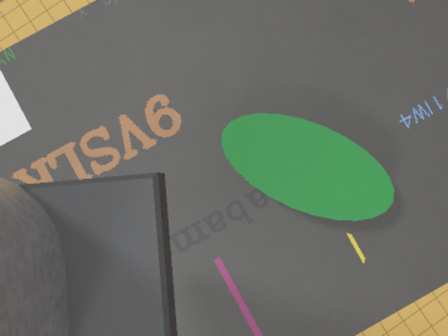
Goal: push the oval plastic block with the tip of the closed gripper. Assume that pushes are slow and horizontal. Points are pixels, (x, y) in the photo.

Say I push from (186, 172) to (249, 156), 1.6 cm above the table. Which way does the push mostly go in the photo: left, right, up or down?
right

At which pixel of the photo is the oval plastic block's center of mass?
(304, 167)

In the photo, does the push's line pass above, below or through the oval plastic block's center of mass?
Above it

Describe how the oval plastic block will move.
It slides, and turns clockwise by about 10° (seen from above).
